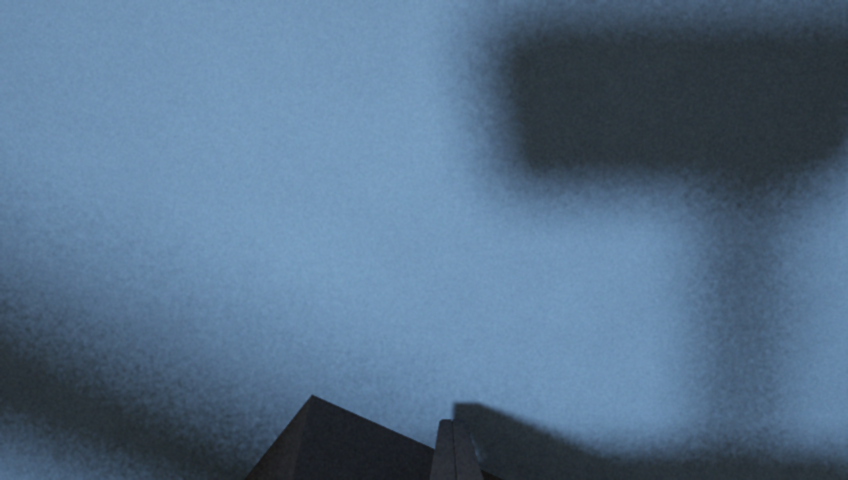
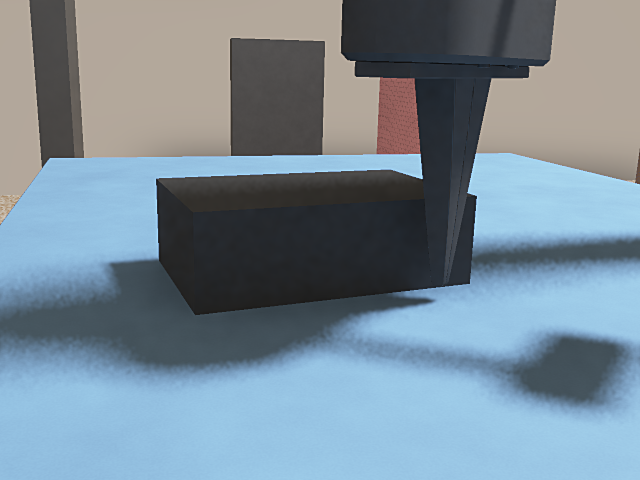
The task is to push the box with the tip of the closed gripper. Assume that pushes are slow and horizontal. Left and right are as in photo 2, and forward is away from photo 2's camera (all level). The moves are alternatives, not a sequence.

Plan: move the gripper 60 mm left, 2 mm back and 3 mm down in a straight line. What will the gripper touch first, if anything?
The box

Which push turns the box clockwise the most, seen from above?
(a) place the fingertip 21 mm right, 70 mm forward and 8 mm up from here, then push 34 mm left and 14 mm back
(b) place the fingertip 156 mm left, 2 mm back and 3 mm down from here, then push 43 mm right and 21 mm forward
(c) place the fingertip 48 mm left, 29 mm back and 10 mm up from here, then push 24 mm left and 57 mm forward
(c)

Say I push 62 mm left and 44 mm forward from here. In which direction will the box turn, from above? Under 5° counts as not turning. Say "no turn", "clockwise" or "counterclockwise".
counterclockwise

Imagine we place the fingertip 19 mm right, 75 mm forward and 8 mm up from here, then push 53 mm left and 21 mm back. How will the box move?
It slides along with almost no turn.

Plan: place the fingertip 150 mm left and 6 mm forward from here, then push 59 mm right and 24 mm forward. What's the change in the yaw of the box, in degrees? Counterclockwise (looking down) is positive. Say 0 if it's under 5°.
0

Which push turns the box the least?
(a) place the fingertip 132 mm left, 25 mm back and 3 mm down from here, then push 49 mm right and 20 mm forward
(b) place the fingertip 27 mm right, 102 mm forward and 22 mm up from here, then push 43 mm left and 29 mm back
(b)
